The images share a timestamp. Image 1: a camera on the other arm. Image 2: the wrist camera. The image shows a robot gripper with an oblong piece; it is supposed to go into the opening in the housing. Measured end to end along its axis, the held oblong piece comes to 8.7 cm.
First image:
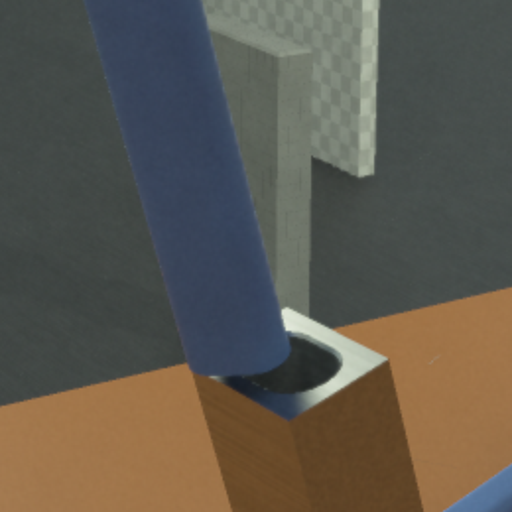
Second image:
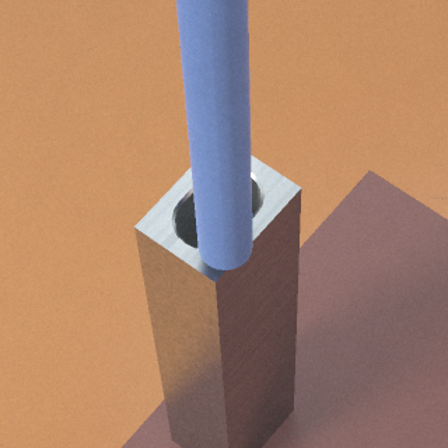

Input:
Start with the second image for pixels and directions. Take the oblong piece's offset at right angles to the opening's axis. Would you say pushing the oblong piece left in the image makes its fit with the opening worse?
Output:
No
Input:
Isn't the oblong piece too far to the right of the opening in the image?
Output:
Yes
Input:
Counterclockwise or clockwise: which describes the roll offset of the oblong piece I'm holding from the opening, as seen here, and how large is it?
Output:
Counterclockwise, 39°.
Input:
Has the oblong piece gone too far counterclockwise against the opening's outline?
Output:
Yes
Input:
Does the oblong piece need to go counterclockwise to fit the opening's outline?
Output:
No
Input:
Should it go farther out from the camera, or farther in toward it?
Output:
Farther out from the camera, 5 mm.
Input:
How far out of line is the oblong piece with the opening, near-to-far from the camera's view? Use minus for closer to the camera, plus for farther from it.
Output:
-5 mm
